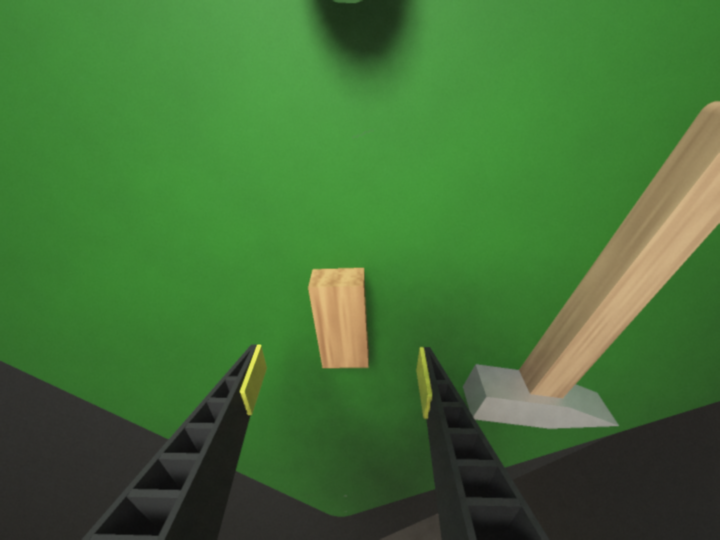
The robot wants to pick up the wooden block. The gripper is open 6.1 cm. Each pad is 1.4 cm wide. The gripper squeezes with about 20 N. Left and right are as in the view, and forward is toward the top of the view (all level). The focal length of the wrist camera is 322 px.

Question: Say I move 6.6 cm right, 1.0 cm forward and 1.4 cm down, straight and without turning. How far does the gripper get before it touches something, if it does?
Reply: All the way
